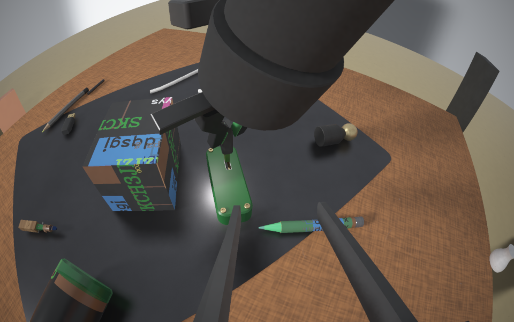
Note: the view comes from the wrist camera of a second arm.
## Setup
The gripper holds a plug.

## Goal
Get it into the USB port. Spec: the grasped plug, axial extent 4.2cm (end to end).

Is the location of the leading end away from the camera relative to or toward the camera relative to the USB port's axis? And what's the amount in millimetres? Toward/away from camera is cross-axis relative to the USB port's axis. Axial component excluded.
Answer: Away, 3 mm
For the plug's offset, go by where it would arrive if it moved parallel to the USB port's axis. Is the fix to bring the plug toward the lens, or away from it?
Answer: Toward the lens, 3 mm.
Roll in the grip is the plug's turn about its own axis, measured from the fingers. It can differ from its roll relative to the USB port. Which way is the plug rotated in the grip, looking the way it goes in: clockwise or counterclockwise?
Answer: clockwise
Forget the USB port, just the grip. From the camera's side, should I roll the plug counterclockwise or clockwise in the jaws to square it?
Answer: counterclockwise
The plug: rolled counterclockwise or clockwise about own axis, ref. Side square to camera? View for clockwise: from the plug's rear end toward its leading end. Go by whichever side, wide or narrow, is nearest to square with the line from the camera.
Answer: Counterclockwise
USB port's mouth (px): (227, 164)
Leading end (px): (226, 157)
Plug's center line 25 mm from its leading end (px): (226, 138)
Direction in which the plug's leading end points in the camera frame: [-0.08, 0.67, 0.74]
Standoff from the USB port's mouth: 7 mm
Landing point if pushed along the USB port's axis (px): (226, 162)
